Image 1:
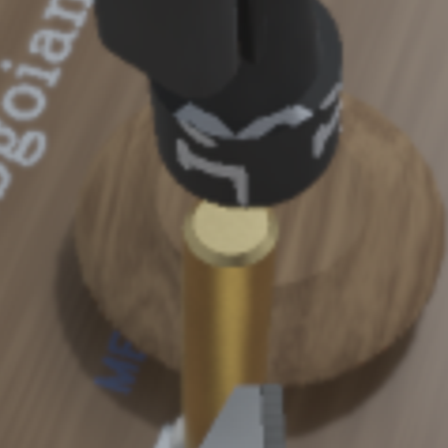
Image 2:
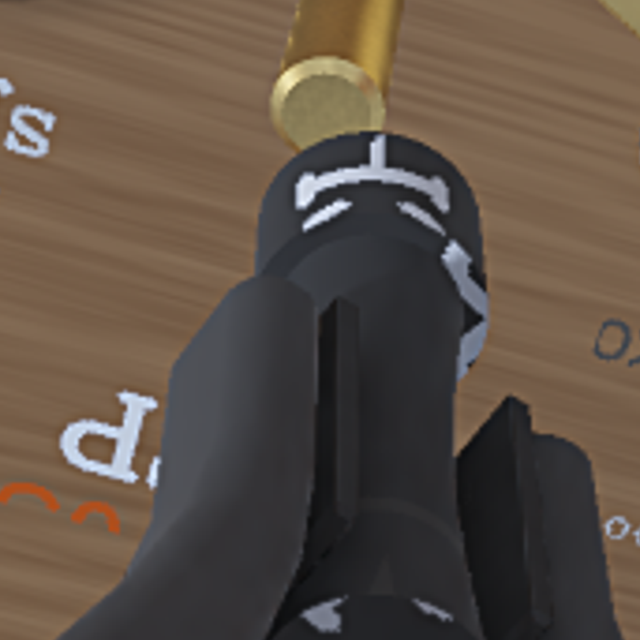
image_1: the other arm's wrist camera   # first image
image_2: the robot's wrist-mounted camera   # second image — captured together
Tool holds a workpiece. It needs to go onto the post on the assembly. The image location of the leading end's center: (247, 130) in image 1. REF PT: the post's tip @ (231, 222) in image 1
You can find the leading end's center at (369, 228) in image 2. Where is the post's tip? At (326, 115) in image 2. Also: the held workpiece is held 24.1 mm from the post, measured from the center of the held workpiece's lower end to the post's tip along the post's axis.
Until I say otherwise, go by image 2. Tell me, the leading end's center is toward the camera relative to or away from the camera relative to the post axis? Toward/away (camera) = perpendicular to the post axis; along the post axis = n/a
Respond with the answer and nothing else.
Toward
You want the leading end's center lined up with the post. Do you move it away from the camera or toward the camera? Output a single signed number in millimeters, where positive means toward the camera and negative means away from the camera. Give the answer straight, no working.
-2
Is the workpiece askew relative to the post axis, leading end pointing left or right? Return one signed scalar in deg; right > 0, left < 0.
-5
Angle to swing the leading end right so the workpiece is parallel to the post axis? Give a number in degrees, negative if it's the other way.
5
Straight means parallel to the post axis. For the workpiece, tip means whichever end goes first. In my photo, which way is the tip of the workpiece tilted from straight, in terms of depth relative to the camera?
Toward the camera
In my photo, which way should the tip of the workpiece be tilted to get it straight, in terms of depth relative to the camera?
Away from the camera
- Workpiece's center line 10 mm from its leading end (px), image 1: (244, 70)
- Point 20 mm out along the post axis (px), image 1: (235, 107)
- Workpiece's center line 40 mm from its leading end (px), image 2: (372, 550)
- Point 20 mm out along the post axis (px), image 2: (302, 217)
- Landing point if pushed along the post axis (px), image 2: (390, 103)
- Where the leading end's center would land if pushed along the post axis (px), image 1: (240, 267)
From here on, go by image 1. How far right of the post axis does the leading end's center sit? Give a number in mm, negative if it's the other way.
1
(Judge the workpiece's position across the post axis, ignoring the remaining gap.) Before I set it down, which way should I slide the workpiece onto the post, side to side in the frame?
Left
